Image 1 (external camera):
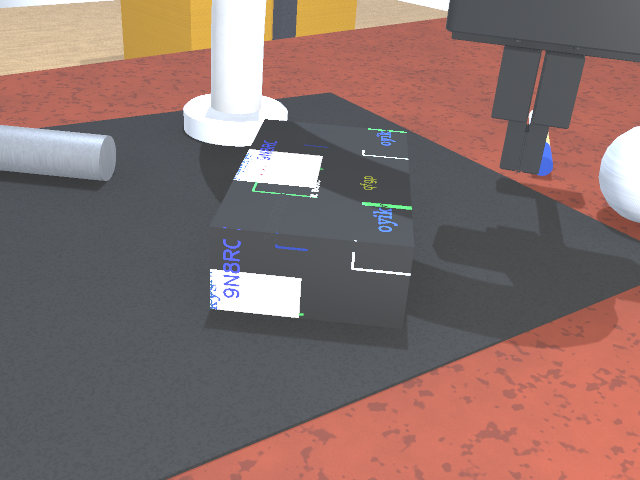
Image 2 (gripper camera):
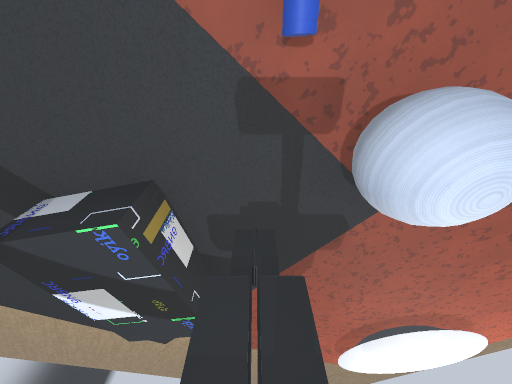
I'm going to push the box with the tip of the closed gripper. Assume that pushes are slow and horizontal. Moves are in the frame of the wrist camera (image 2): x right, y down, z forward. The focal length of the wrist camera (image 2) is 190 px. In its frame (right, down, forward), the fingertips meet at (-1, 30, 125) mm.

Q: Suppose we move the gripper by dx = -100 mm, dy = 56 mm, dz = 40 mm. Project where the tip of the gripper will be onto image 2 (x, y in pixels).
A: (138, 291)

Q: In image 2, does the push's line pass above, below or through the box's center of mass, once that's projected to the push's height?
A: Through it

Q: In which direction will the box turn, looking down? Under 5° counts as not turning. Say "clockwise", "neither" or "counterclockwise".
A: neither
